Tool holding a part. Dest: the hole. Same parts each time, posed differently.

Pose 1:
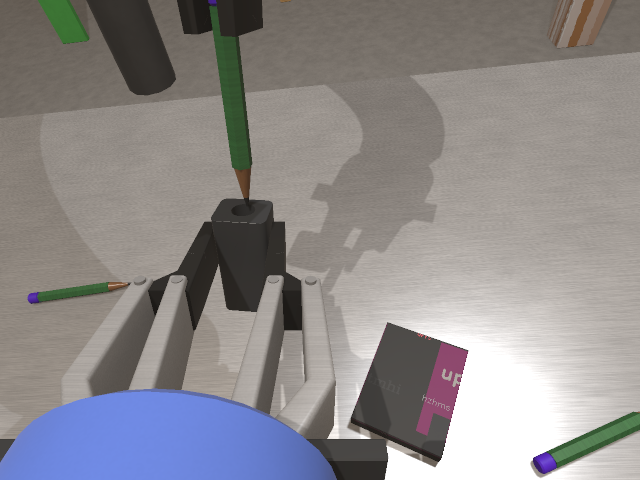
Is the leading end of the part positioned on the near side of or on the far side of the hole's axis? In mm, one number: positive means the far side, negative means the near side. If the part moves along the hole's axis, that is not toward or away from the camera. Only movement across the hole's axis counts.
3.3

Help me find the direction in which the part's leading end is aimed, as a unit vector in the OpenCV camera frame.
[0.02, 0.80, 0.59]

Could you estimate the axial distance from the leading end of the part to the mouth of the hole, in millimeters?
0.2 mm

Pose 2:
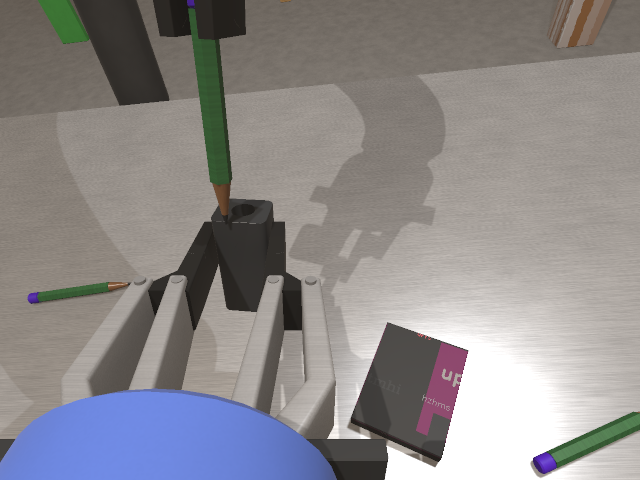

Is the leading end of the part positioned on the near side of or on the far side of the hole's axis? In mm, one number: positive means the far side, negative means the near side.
-12.0

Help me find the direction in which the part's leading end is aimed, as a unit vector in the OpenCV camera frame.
[-0.01, 0.84, 0.54]

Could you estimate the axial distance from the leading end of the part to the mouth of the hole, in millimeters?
0.2 mm

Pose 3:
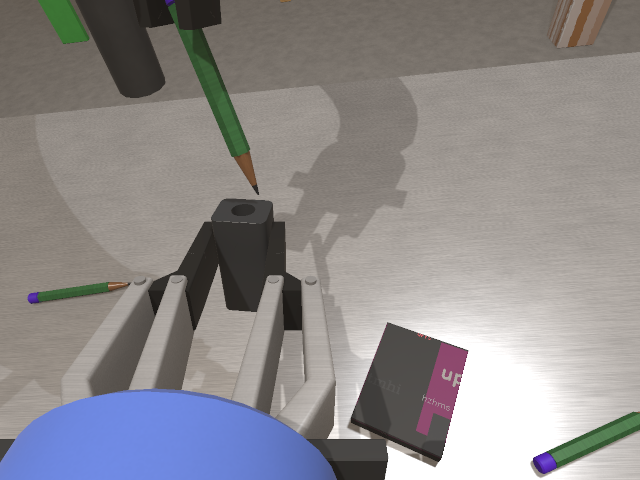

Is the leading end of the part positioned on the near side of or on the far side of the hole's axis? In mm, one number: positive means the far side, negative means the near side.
5.5

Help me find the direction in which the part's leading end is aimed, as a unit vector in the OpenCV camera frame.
[0.32, 0.85, 0.41]

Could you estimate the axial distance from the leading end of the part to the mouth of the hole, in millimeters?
5.0 mm

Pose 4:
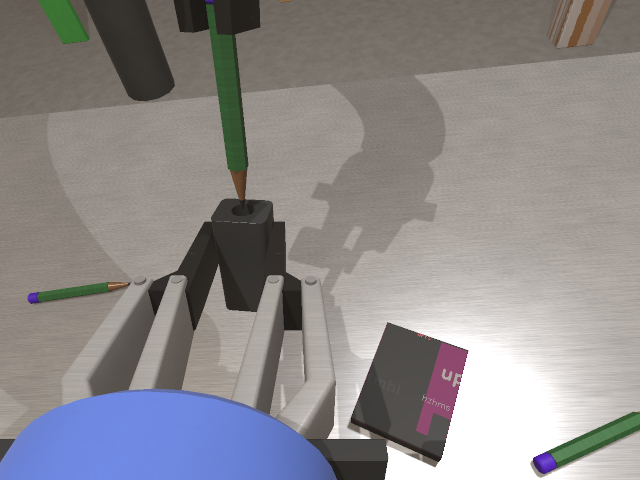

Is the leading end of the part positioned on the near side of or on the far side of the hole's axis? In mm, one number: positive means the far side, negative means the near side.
0.0

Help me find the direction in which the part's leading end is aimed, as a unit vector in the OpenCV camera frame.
[0.01, 0.82, 0.58]

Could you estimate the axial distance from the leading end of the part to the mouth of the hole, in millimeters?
0.7 mm

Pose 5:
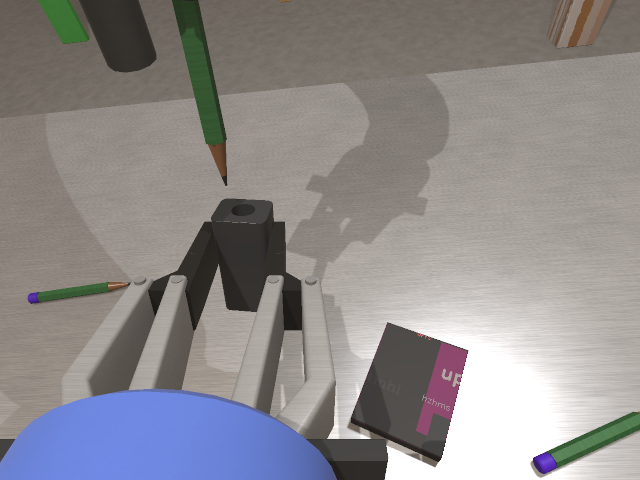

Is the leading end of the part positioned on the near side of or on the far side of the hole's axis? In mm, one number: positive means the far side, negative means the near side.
5.2

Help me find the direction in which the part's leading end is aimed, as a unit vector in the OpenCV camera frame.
[0.09, 0.84, 0.54]

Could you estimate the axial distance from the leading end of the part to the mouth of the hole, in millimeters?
11.9 mm

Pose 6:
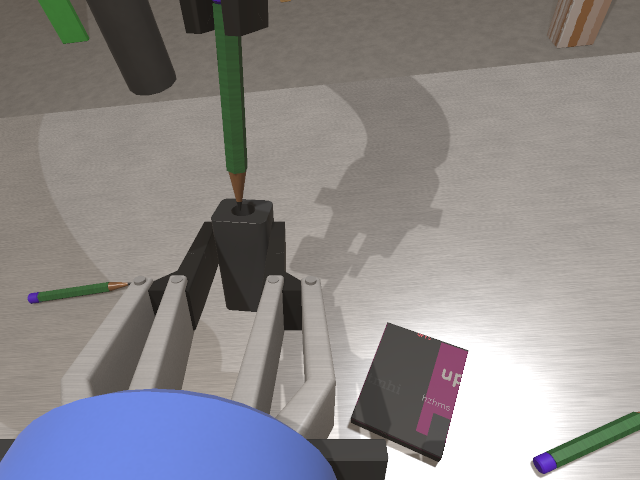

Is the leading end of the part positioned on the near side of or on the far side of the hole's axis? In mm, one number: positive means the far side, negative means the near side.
-2.4

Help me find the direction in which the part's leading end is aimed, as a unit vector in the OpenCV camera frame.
[-0.05, 0.80, 0.60]

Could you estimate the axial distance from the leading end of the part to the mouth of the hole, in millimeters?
1.4 mm

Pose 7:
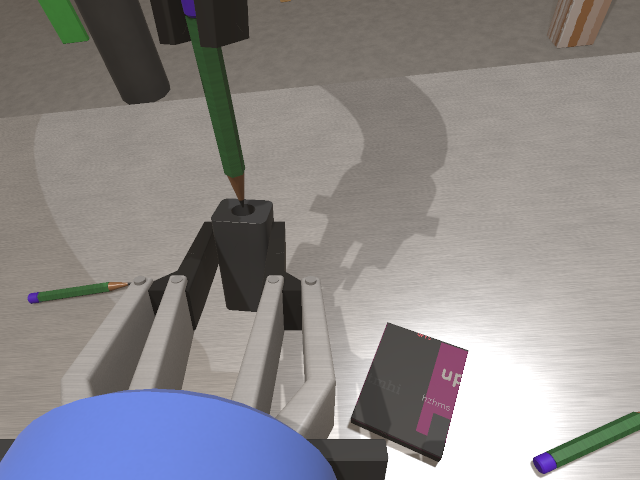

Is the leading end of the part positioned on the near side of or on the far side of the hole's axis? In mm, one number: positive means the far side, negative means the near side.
0.3

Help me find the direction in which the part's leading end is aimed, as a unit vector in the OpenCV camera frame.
[0.04, 0.67, 0.74]

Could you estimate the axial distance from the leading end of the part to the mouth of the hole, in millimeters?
1.5 mm

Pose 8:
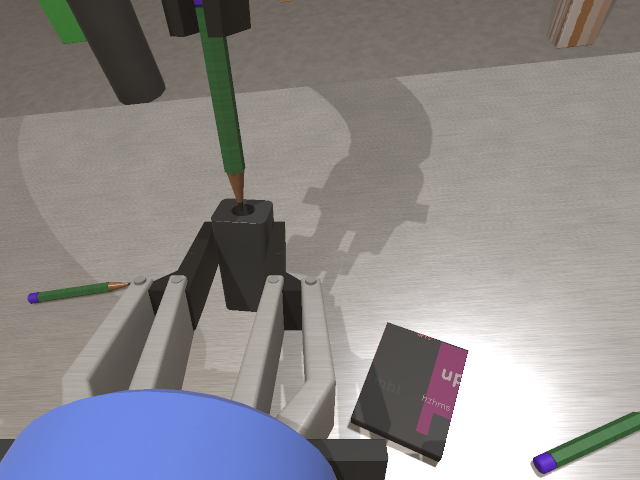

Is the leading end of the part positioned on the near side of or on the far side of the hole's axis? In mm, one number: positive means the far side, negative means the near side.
-1.2

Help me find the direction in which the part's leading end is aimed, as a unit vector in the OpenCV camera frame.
[0.04, 0.81, 0.58]

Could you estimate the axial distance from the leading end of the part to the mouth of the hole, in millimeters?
0.2 mm
